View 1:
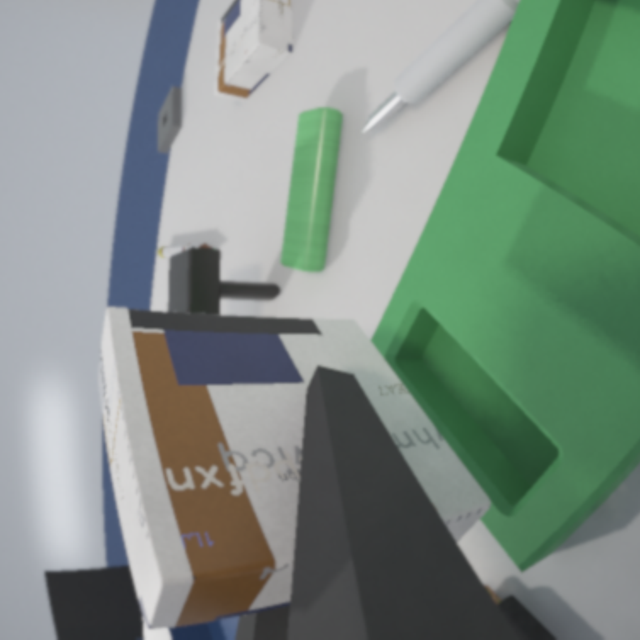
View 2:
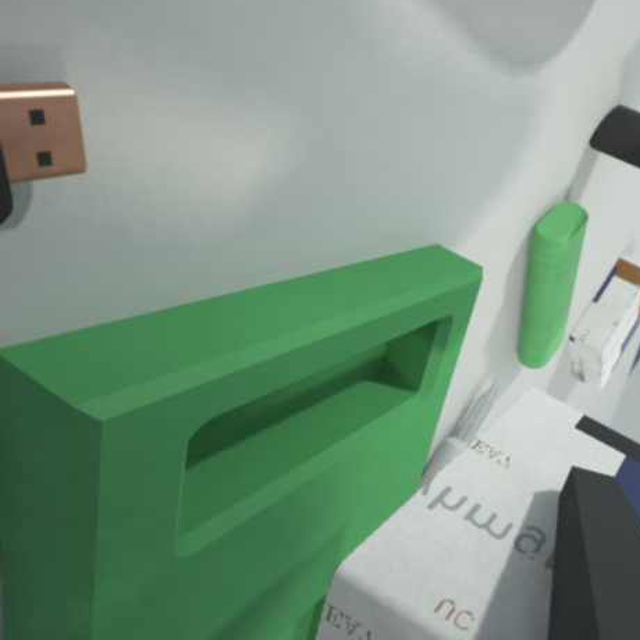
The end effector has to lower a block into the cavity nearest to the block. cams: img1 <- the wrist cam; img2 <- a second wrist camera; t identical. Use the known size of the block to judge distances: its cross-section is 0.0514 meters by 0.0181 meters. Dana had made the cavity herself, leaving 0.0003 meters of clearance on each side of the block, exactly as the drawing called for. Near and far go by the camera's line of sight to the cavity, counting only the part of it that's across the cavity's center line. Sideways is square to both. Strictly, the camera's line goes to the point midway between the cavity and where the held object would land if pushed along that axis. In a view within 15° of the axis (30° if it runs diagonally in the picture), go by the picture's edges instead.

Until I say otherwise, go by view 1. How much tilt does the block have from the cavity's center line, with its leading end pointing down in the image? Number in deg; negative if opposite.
2
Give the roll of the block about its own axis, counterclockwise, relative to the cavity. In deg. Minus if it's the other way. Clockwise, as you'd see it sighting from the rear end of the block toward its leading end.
0
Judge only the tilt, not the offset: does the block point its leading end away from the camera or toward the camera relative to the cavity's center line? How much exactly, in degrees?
toward, 1 degree
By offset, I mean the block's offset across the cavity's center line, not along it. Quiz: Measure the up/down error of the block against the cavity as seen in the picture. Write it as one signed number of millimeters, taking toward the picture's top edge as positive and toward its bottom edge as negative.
-3.3 mm
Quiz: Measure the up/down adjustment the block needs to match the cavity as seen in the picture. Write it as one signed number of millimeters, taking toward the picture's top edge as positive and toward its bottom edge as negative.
+3.3 mm
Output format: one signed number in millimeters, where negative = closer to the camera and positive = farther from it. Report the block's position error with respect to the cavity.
-2.6
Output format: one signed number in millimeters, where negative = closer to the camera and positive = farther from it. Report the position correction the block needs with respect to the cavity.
2.6
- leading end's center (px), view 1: (394, 431)
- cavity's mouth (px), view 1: (460, 402)
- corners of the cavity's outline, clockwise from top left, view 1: (416, 304), (556, 454), (507, 511), (387, 361)
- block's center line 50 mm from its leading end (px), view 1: (133, 452)
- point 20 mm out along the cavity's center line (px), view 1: (396, 414)
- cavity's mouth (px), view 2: (344, 411)
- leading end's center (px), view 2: (445, 498)
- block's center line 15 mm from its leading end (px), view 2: (531, 549)
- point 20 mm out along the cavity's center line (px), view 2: (443, 472)
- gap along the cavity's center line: 23.3 mm
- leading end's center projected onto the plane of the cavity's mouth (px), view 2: (325, 422)
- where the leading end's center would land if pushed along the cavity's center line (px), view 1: (471, 414)
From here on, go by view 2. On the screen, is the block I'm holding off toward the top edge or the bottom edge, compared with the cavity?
bottom
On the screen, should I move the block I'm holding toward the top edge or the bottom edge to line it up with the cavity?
top
